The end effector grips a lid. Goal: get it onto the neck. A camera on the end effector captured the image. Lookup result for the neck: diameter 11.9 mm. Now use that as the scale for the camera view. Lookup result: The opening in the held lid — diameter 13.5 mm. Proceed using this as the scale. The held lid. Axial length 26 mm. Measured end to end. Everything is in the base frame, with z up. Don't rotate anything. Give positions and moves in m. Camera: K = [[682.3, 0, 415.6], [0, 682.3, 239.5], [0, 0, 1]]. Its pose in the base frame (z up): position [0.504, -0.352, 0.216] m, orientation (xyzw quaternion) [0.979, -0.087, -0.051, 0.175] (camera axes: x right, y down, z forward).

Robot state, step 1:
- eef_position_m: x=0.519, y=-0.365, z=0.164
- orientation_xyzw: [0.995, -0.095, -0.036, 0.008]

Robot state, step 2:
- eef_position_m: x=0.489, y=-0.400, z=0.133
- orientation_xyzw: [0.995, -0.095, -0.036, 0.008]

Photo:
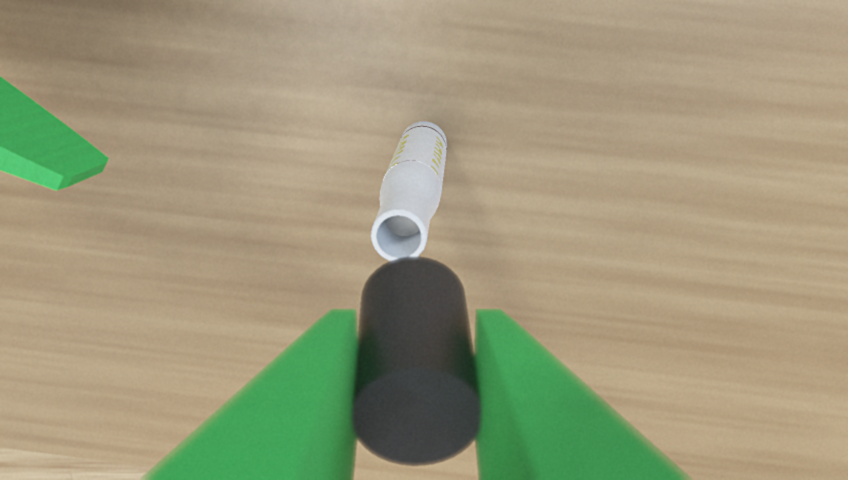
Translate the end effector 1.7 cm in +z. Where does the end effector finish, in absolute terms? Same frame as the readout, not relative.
x=0.489, y=-0.400, z=0.150
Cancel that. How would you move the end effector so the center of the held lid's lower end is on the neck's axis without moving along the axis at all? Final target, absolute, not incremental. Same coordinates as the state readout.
x=0.482, y=-0.403, z=0.133
